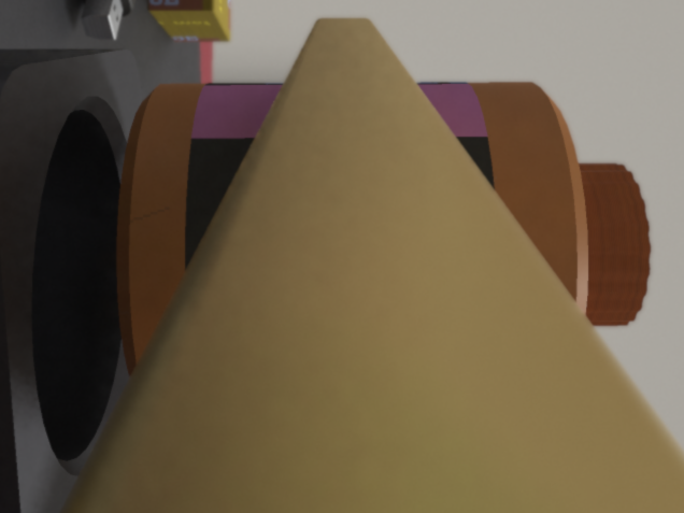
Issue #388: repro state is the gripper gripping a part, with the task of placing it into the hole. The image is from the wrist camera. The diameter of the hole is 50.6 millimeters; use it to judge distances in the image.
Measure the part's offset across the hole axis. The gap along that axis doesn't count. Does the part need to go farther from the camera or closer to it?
Closer to the camera, by 1.3 mm.

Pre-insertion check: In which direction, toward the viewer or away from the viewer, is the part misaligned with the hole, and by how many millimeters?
Away from the viewer, 1.3 mm

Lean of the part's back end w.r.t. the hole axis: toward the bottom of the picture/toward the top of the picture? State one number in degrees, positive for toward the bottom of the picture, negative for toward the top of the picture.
0
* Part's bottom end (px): (154, 246)
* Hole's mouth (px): (98, 280)
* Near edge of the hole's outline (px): (38, 284)
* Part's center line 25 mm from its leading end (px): (319, 245)
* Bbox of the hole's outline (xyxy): [38, 109, 137, 459]
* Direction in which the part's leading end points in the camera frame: [-1.00, 0.01, -0.01]
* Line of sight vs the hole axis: 74 degrees
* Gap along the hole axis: 7.9 mm
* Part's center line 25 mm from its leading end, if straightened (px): (319, 246)
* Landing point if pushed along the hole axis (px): (101, 246)
